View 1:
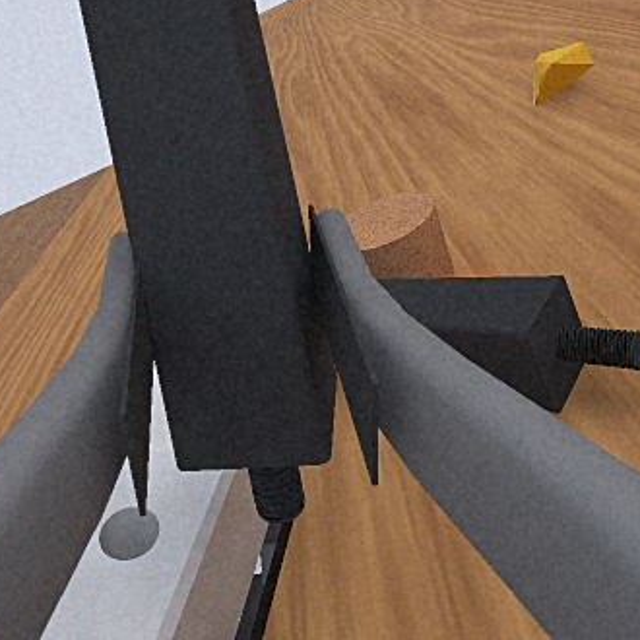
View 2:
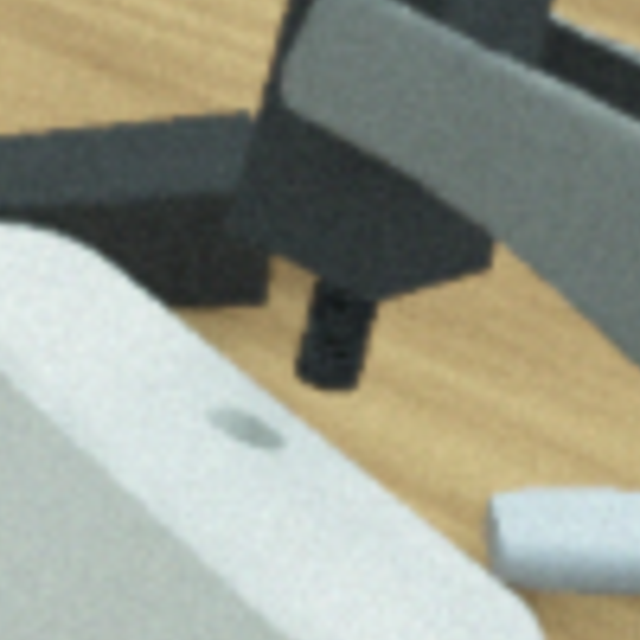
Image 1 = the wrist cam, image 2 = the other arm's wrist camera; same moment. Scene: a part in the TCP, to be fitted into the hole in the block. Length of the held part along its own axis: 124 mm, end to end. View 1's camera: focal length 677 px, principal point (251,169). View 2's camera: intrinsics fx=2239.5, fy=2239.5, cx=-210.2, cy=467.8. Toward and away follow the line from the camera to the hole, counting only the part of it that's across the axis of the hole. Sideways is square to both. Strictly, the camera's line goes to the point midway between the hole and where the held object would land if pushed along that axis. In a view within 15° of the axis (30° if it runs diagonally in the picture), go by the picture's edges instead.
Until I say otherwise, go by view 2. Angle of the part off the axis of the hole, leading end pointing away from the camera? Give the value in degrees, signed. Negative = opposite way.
5

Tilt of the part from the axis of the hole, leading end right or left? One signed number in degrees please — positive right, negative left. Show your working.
Leading end at (325,379)
20 mm back along its center line: (365,218)
If it were straight, that would be at (402,225)
The difference has a component of 36.1 px left
At about 9.16 px/mm, that's 36.1 / 9.16 = 3.9 mm
Its back end leans asin(3.9 / 20) = 11° that way, so its leading end points right
=> 11

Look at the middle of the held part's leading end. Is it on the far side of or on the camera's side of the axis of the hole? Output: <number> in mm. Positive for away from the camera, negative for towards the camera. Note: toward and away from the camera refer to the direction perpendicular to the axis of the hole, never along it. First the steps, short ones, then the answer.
View 2: leading end at (325,379), hole at (246,428)
View 1: leading end at (281,506), hole at (129,532)
Let g be the gap along the axis, d the offset away from view 2's camera, and s the offset to the right in view 2
s ≈ 5.4 mm
In view 2 it looks 9.0 mm out along the axis: 0.94 g + 0.35 d = 9.0
In view 1 it looks 23.5 mm across the axis (right is positive): 1.0 d + 0.07 s = 23.5
Solving: g = 1.0 mm, d = 23.1 mm
=> 23.1

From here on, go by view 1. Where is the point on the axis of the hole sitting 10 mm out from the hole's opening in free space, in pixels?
(122,485)

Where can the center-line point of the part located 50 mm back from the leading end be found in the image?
(217,209)

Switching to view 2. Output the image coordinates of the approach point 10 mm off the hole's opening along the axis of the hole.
(285,347)

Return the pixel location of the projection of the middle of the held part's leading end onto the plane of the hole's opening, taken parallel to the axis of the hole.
(322,385)

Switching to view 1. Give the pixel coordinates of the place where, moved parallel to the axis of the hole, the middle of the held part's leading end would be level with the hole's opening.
(281,510)

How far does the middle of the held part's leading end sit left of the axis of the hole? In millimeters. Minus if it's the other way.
-23.8
